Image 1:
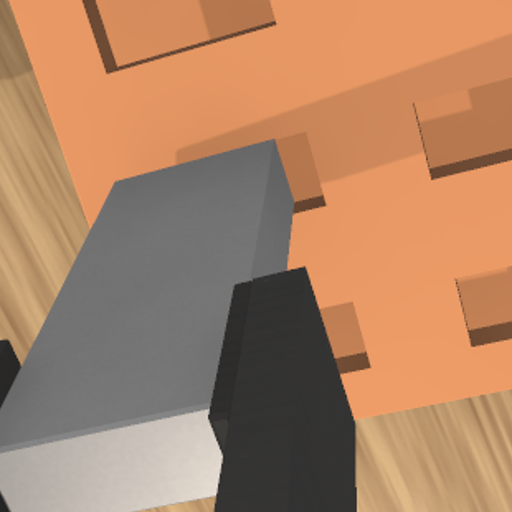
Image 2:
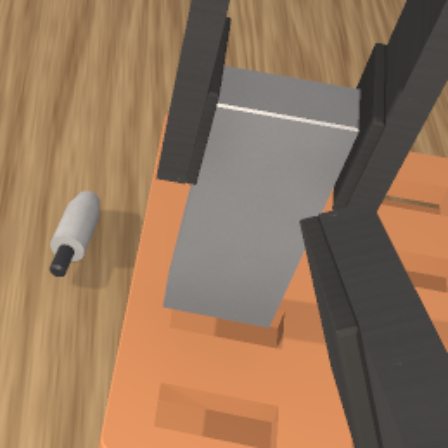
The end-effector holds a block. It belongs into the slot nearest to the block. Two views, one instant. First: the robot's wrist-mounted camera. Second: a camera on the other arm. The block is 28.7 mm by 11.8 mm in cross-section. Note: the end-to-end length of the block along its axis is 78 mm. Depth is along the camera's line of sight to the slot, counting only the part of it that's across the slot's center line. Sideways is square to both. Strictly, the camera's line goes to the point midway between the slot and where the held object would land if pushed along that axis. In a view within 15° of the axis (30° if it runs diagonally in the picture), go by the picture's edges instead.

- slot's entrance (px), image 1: (232, 190)
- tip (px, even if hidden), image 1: (204, 190)
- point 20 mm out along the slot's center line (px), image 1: (214, 224)
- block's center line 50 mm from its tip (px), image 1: (159, 339)
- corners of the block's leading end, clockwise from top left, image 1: (118, 182), (272, 140), (291, 198), (140, 237)
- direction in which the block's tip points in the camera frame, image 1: [0.10, -0.48, 0.87]
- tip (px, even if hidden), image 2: (217, 300)
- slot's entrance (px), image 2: (227, 319)
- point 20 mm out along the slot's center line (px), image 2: (243, 270)
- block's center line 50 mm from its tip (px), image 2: (258, 183)
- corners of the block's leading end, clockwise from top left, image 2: (169, 274), (270, 293), (267, 327), (164, 306)
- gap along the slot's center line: 4 mm
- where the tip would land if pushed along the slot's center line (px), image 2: (214, 310)
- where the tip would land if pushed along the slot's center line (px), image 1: (208, 183)
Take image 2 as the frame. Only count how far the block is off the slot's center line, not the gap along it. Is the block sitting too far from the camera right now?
Yes
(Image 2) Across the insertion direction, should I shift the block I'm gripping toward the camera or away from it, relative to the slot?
I should shift it toward the camera.
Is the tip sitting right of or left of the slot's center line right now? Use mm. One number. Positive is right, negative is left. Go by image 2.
-4
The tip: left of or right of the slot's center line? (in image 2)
left
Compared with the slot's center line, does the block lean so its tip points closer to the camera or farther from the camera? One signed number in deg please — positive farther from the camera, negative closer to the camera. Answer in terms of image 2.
7.3
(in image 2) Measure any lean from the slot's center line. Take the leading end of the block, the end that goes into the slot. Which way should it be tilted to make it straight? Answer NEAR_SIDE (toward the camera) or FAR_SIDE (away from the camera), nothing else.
NEAR_SIDE
